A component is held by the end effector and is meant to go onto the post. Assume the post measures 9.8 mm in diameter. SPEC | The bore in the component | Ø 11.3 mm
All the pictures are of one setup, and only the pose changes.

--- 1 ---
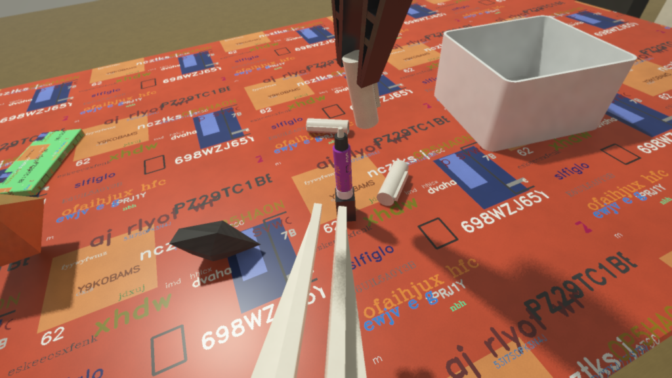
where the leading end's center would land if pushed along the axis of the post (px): (367, 126)
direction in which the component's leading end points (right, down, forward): [0.21, 0.68, 0.70]
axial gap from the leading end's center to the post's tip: 3.1 mm

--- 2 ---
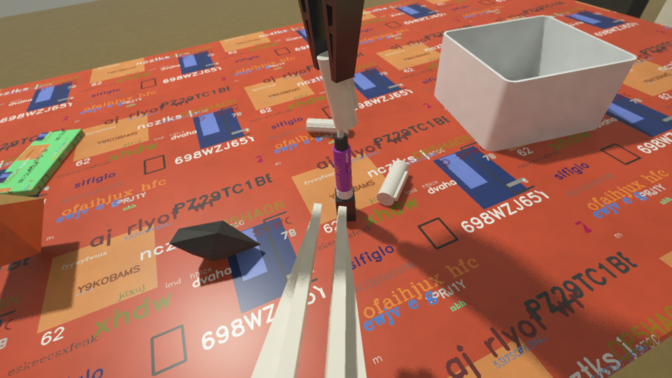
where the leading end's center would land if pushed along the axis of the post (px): (346, 131)
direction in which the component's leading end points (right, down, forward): [0.22, 0.74, 0.63]
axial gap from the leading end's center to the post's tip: 5.5 mm
